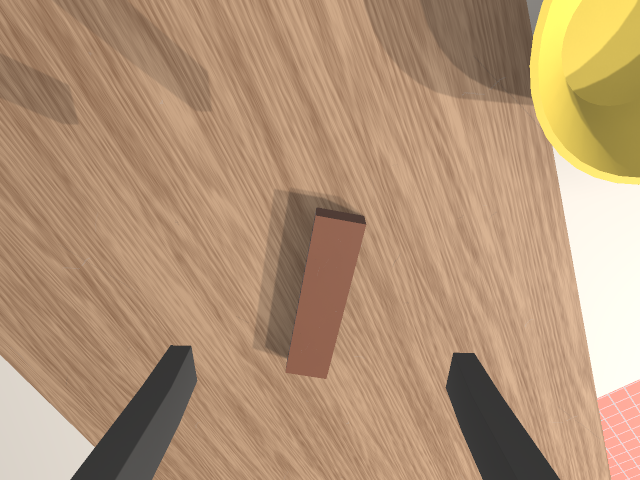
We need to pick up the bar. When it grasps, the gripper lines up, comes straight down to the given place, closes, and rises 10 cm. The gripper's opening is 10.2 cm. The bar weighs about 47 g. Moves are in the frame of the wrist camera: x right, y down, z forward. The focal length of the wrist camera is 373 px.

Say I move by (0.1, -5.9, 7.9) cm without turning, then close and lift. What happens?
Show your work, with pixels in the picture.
Open fingertips: (239, 225) and (405, 228)
Their height above the table: 0.6 cm
Way in: clear.
The fingers overlap it by 0.8 cm from their tips.
Width at the pads: 3.1 cm
Once gripped, the pads press on it head-on.
Weight: about 47 g
Center of mass: (321, 300), 5.5 cm horizontally from the middle of where it's gripped
The pads can hold that.
Answer: It's held firmly, and lifts cleanly.

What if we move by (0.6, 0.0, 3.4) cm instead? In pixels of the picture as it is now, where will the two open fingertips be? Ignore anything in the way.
(228, 341) and (436, 346)

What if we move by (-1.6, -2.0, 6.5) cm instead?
(204, 292) and (381, 296)

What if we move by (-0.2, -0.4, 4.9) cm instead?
(221, 325) and (413, 330)
